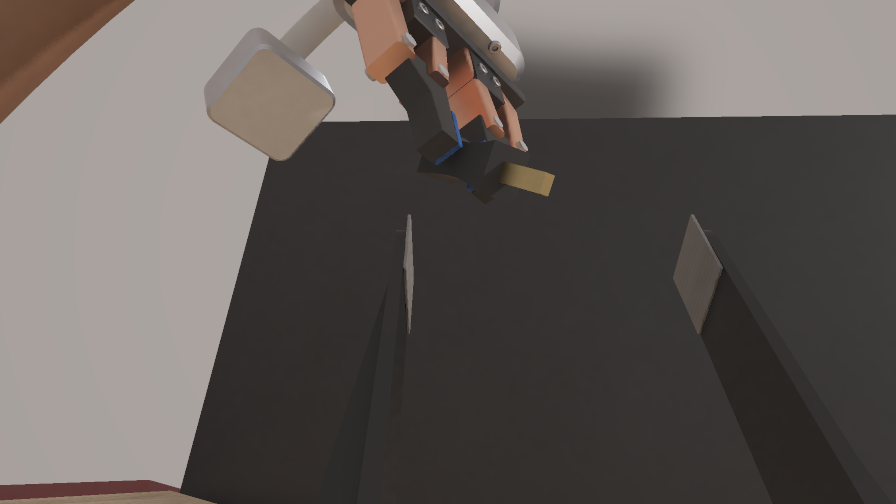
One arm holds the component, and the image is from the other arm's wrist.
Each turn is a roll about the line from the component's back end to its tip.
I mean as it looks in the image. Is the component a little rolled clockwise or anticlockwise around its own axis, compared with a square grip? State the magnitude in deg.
anticlockwise, 16°
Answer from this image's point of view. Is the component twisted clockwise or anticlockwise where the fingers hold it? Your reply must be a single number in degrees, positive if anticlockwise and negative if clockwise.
16
